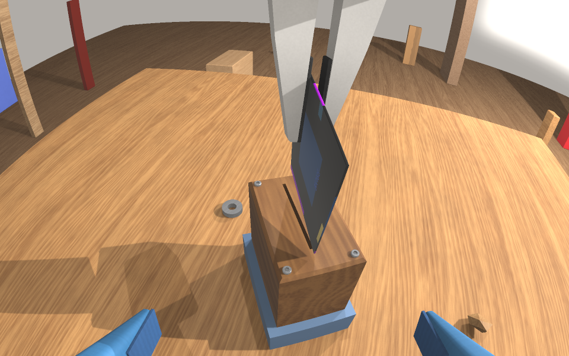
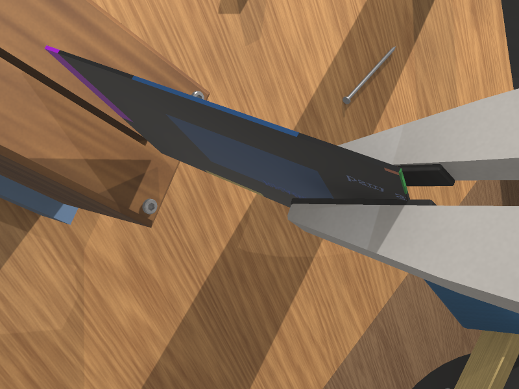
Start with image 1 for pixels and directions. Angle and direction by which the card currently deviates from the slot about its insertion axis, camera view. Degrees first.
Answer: 3° clockwise
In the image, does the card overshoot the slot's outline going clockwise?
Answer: Yes.
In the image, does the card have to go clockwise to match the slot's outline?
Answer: No.
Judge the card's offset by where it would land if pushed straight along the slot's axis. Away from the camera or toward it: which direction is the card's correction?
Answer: Away from the camera.
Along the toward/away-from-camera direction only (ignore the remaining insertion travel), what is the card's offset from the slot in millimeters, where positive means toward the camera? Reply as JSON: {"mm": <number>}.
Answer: {"mm": 6}
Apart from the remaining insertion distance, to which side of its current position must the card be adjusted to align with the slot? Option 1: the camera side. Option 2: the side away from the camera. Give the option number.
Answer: 2
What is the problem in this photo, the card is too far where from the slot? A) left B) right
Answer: B
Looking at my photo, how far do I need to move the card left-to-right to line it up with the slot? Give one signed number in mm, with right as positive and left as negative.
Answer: -3 mm
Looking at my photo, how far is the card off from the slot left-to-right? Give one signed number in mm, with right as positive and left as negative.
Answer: +3 mm
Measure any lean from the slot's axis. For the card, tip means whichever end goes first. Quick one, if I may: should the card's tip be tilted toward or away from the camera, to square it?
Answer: Toward
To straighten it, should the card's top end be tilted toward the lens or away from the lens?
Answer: Away from the lens, 20 degrees.
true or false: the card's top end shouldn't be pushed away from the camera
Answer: false
